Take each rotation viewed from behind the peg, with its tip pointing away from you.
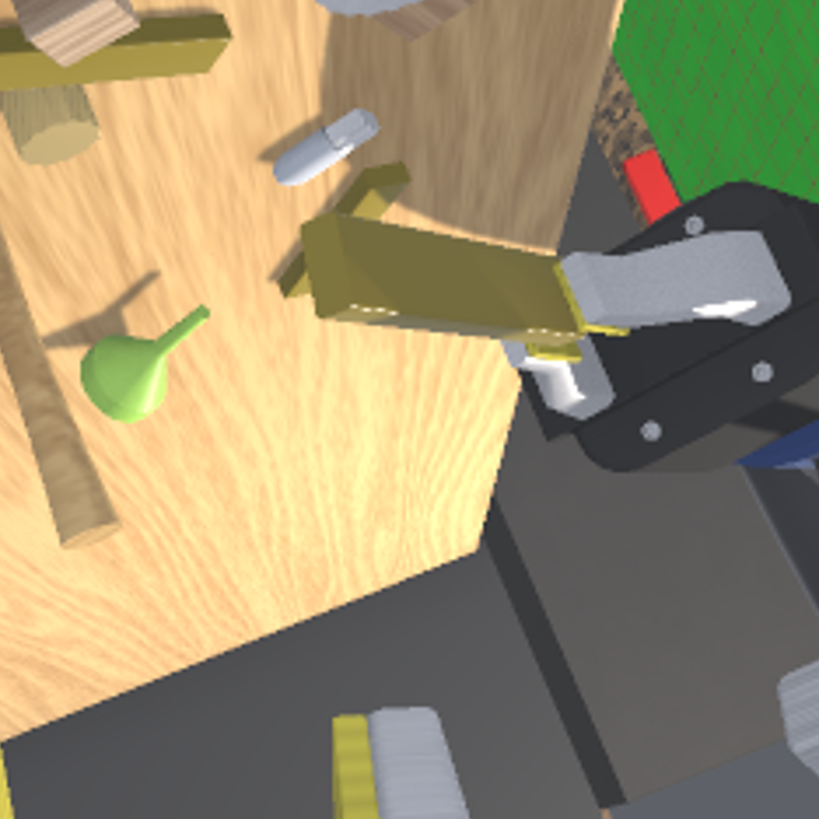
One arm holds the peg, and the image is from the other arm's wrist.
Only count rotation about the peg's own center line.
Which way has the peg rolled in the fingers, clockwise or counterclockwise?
Counterclockwise
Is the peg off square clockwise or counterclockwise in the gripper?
Counterclockwise
